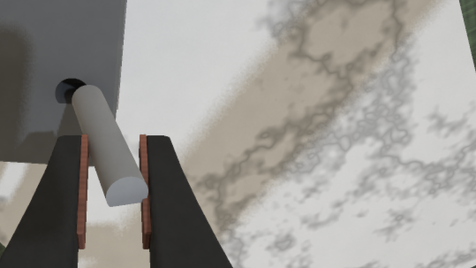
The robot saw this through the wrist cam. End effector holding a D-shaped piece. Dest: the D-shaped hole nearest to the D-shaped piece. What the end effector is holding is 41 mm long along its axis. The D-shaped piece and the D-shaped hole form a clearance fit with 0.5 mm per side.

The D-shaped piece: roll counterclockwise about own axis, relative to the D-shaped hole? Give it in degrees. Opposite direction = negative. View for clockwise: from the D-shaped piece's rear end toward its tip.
4
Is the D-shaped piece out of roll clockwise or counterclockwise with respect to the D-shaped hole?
counterclockwise
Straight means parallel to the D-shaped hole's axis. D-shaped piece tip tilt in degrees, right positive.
-13
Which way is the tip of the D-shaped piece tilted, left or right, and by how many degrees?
Left, 13 degrees
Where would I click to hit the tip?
(87, 99)
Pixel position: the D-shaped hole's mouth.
(72, 94)
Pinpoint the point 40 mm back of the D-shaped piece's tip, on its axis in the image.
(125, 190)
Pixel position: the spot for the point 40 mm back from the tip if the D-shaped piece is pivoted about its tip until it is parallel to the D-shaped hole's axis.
(76, 192)
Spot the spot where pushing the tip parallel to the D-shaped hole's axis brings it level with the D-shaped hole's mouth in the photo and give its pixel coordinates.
(88, 95)
